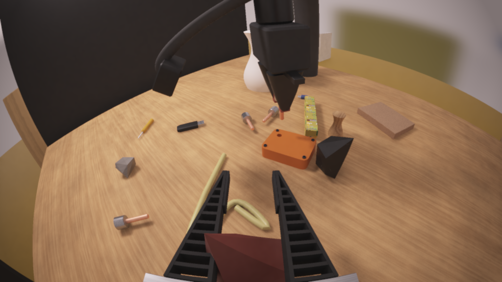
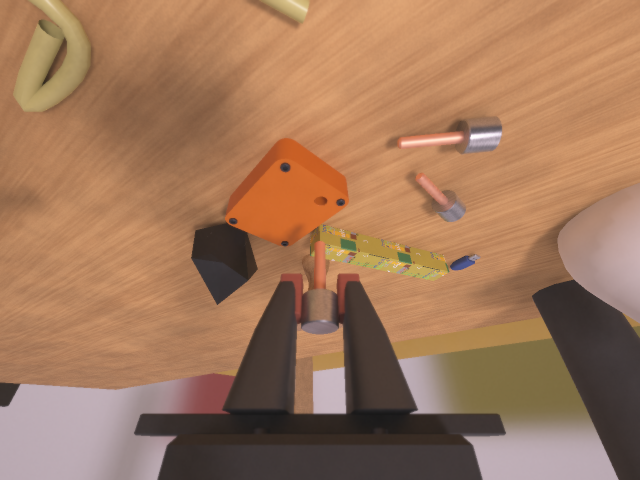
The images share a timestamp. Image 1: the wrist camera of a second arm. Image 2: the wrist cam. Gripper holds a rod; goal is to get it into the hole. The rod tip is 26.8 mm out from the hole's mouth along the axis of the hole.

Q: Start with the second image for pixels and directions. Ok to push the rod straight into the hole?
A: No. Swing the rod's tail end 3° further from the camera, pivoting on its tip. Shift the rod 1.4 mm to the right and 2.9 mm nearer to the camera. Then slide it straight in.
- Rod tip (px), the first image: (281, 119)
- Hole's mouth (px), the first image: (279, 135)
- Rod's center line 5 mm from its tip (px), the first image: (281, 116)
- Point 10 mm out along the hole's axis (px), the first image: (279, 129)
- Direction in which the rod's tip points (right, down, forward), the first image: [0.12, 0.76, 0.63]
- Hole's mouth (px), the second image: (320, 201)
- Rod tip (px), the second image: (319, 242)
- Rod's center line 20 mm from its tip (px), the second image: (319, 276)
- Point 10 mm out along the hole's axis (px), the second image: (321, 214)
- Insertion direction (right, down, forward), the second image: [-0.03, -0.82, 0.57]
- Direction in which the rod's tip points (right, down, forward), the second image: [0.00, -0.79, 0.61]
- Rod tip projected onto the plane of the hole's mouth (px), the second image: (318, 205)
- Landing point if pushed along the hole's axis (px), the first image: (281, 135)
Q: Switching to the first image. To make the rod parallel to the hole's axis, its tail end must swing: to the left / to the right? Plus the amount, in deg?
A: Right, 2°
